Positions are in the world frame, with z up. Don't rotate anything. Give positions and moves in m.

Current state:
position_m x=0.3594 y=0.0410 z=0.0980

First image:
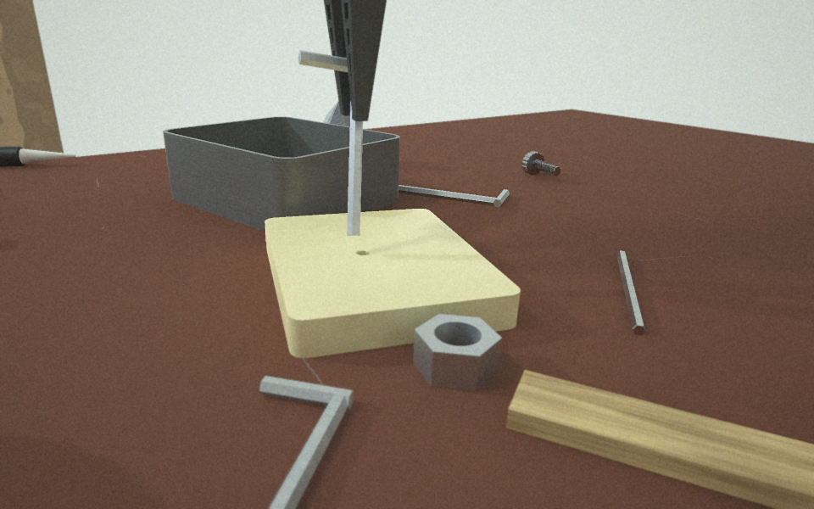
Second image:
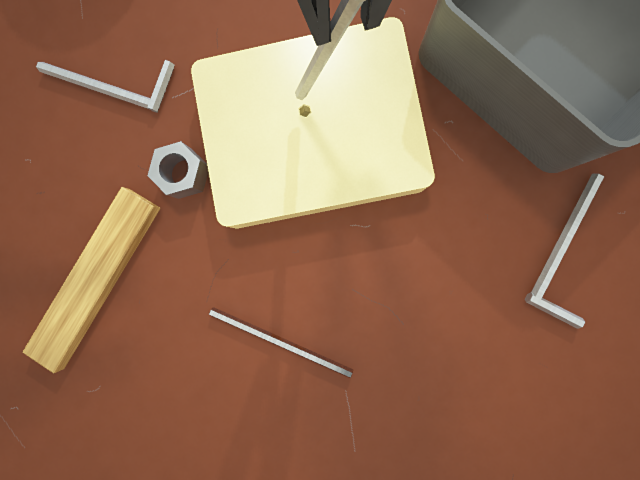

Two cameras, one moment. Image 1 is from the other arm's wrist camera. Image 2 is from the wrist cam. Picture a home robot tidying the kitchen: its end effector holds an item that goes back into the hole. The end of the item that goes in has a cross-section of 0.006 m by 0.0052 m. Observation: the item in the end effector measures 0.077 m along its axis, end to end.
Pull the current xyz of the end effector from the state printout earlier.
x=0.3594 y=0.0410 z=0.0980

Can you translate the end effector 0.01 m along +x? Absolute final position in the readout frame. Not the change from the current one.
x=0.3694 y=0.0410 z=0.0980
